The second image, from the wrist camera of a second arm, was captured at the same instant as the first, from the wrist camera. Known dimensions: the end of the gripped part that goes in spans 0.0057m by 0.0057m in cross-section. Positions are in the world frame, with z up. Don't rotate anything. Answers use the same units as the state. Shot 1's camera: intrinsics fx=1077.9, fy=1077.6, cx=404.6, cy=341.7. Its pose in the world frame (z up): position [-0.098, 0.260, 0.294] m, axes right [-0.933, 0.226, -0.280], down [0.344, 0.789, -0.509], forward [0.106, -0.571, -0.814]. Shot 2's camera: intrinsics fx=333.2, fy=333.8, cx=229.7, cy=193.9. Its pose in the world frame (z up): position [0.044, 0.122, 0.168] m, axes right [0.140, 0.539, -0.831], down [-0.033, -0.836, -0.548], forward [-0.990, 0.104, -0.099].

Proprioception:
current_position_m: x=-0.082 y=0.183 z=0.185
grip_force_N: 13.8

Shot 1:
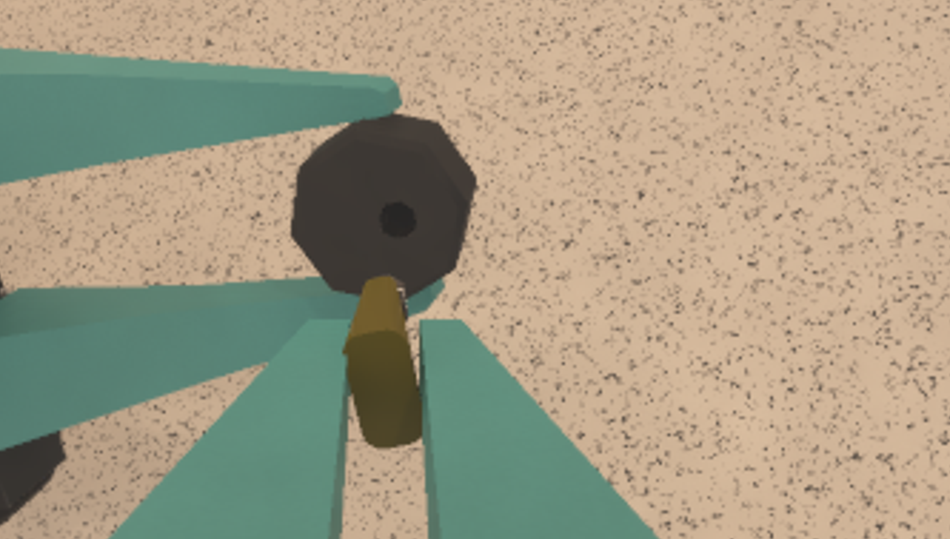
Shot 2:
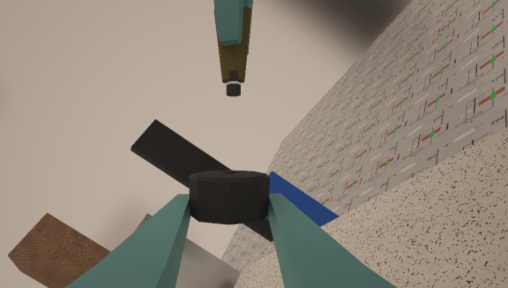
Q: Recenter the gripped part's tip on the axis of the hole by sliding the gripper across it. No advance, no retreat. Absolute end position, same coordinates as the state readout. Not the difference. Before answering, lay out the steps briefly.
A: Now at x=-0.082 y=0.183 z=0.185
Move by x=0.003 y=-0.001 z=0.001
x: -0.082 + 0.003 = -0.079
y: 0.183 - 0.001 = 0.182
z: 0.185 + 0.001 = 0.186
Final answer: x=-0.079 y=0.182 z=0.186
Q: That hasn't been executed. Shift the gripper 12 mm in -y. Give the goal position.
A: x=-0.082 y=0.171 z=0.185
